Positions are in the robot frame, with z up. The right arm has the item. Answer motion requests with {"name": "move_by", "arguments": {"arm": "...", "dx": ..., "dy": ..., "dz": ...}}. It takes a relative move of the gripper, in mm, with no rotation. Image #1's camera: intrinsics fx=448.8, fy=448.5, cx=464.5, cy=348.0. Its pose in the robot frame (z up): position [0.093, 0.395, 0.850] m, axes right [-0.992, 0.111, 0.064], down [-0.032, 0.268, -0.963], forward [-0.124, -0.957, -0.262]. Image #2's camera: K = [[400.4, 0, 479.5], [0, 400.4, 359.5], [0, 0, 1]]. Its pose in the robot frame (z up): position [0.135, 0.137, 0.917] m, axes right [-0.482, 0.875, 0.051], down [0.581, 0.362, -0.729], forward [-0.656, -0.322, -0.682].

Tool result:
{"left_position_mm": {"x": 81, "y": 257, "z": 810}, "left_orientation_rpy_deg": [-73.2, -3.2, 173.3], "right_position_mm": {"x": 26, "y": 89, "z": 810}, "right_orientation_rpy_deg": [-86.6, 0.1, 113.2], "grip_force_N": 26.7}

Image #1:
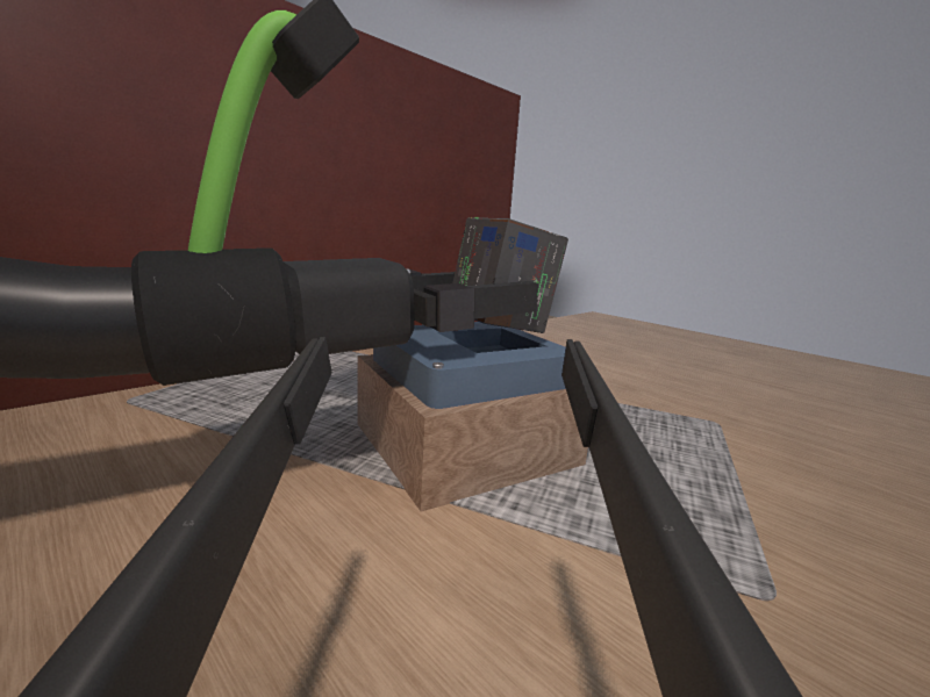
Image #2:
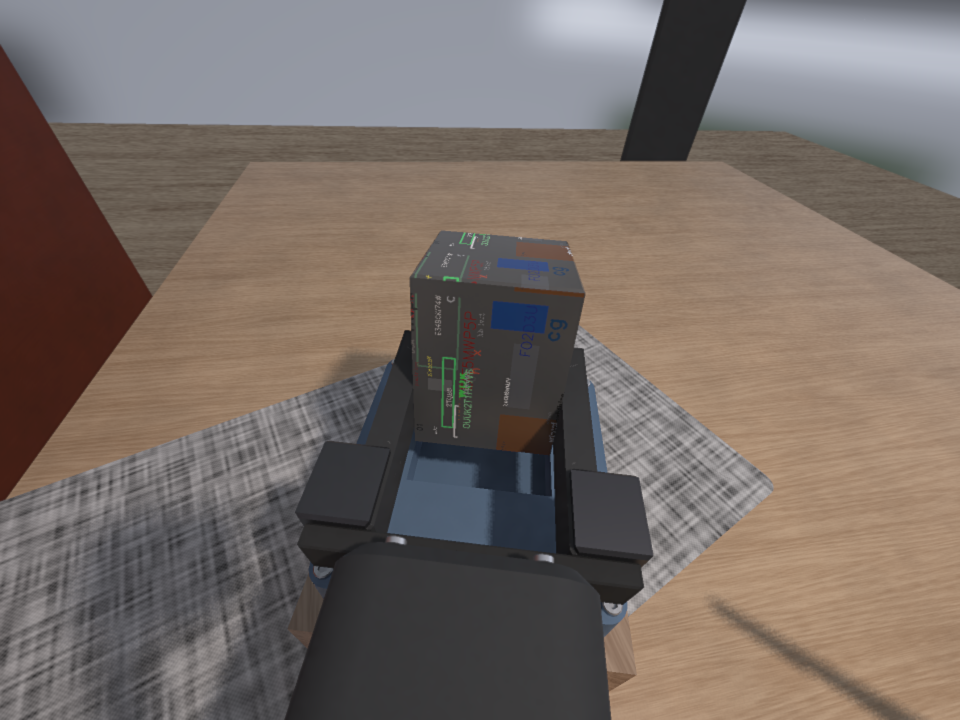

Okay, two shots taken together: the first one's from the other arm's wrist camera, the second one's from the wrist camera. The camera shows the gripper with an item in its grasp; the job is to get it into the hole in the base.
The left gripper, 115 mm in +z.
{"name": "move_by", "arguments": {"arm": "left", "dx": 0, "dy": 0, "dz": 115}}
